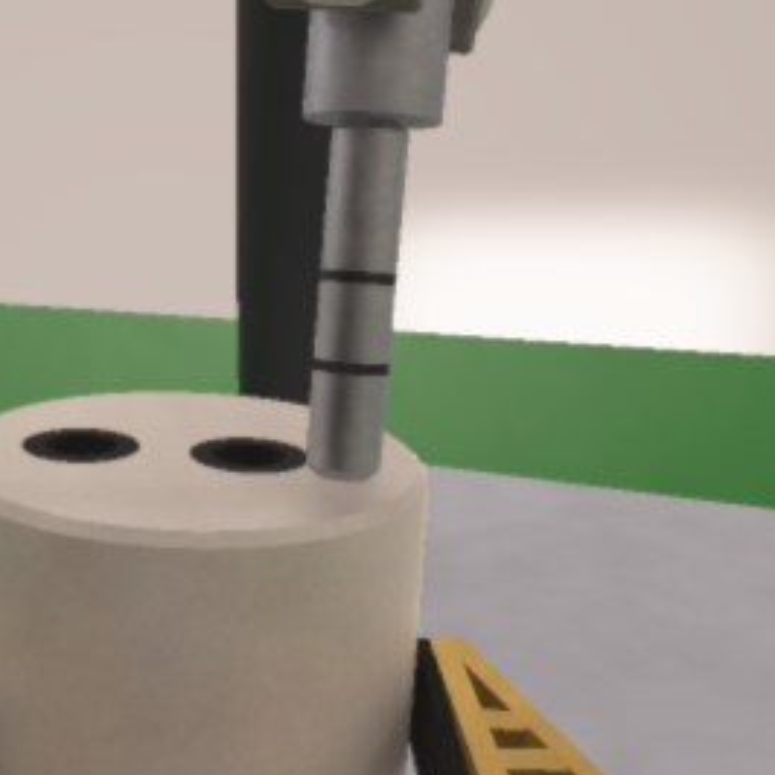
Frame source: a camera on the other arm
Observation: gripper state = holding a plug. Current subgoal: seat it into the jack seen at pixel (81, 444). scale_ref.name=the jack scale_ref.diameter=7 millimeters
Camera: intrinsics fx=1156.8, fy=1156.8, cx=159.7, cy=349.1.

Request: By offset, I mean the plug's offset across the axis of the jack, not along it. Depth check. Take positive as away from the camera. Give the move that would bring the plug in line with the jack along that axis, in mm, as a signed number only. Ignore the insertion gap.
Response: +12.1
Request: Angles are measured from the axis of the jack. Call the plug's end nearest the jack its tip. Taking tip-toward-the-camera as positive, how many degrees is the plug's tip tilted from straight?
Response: 8 degrees
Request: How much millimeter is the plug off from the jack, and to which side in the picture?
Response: 23.7 mm to the right
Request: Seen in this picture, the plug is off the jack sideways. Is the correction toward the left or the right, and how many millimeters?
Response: Toward the left, 23.7 mm
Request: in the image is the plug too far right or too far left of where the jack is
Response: too far right
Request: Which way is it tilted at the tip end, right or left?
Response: left
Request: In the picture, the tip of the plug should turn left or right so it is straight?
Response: right
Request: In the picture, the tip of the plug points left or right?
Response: left
